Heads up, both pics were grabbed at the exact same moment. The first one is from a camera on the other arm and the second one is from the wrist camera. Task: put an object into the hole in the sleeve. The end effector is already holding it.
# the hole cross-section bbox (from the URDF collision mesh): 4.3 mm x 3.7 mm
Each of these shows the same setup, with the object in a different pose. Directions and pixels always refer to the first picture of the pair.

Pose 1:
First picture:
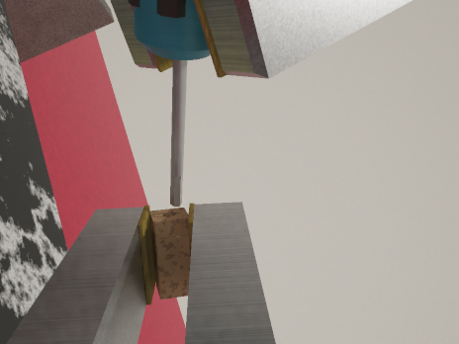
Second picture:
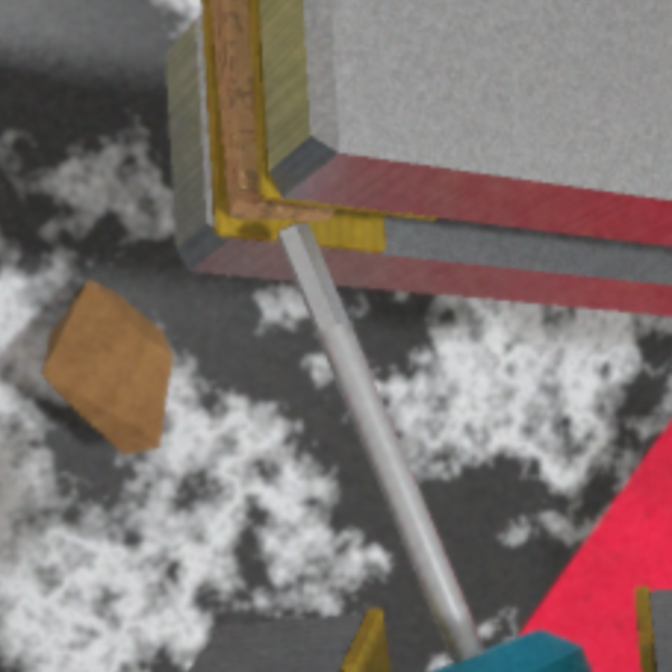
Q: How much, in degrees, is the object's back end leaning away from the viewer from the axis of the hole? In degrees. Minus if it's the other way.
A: -17
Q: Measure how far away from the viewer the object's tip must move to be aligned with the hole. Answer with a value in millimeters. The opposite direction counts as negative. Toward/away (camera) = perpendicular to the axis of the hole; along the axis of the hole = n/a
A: -0.3

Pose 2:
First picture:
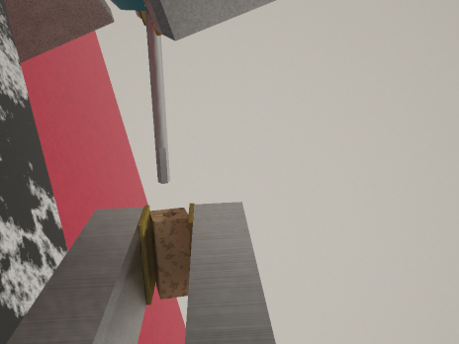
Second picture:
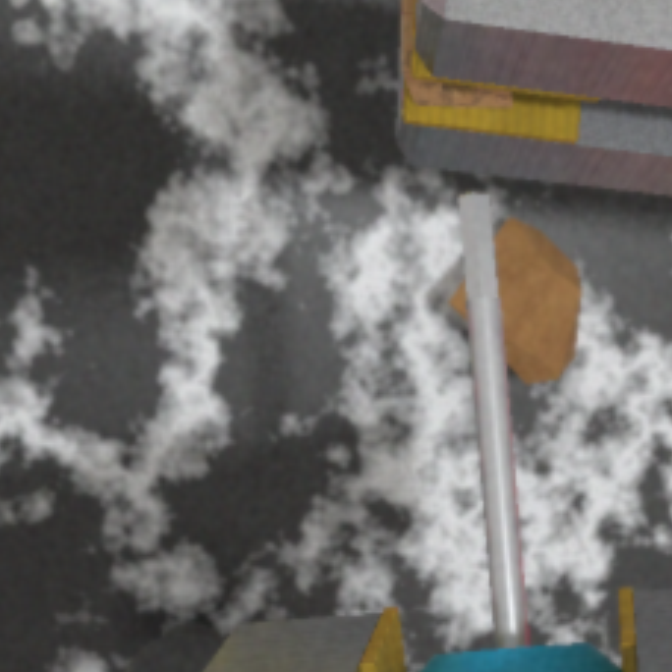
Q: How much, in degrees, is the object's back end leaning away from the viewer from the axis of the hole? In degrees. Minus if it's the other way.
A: -5
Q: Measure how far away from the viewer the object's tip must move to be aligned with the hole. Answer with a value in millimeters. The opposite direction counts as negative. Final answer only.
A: 1.6

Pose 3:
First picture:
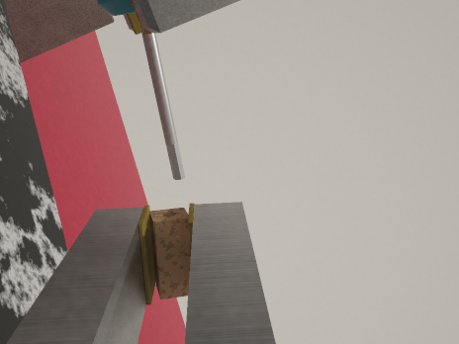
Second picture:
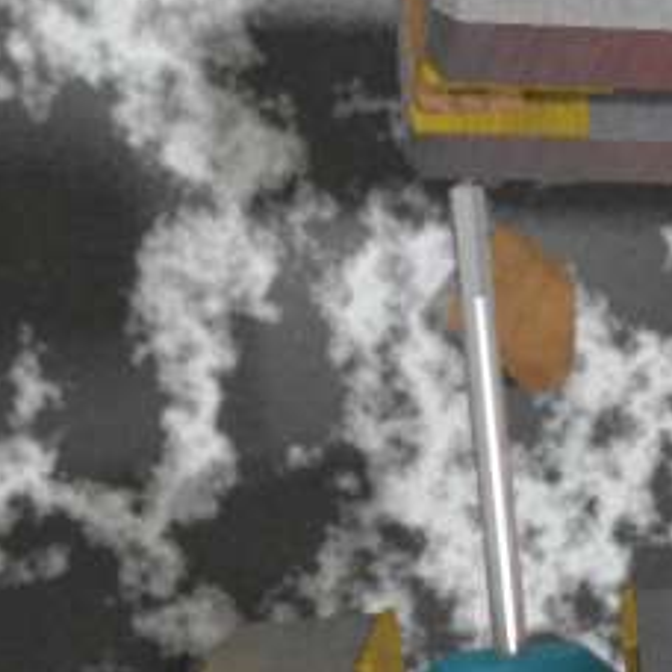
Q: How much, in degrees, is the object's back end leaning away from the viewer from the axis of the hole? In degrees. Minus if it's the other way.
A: -1
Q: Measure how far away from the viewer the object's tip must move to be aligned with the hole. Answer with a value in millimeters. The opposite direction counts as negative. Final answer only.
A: -1.2

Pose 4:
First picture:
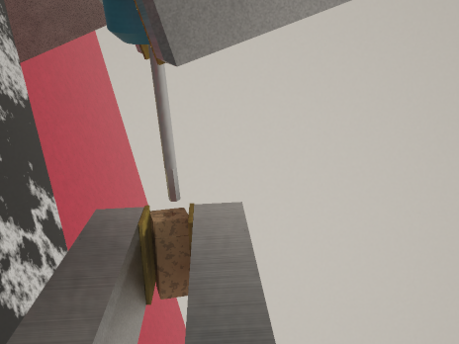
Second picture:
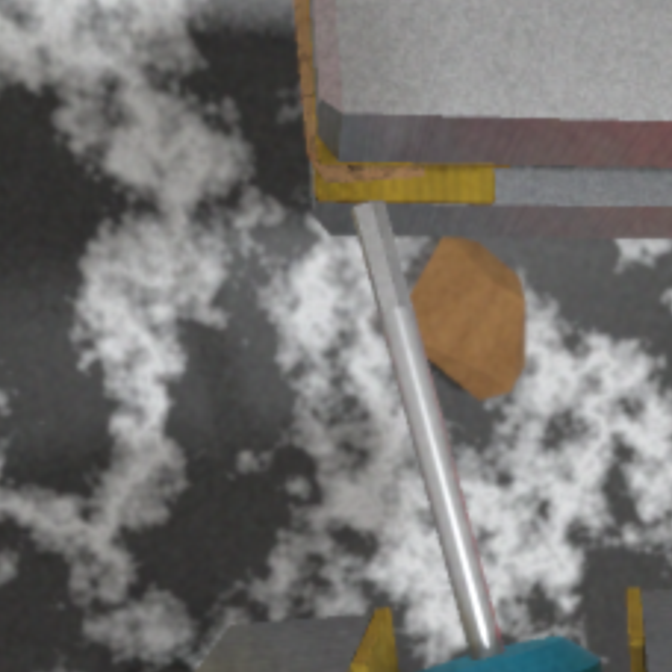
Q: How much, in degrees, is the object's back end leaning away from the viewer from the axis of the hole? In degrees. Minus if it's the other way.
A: -10
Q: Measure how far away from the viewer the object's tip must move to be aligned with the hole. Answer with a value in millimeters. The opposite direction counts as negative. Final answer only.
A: -0.4
